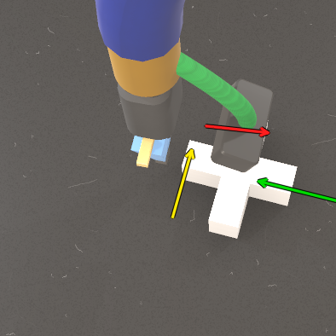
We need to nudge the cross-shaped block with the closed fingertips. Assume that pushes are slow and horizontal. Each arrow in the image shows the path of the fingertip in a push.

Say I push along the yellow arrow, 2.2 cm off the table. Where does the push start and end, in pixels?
From (172, 217) to (191, 150)

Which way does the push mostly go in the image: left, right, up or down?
up

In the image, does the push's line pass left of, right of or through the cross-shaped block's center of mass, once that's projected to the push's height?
Left of it

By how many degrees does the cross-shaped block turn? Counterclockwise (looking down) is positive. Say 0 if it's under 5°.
-24
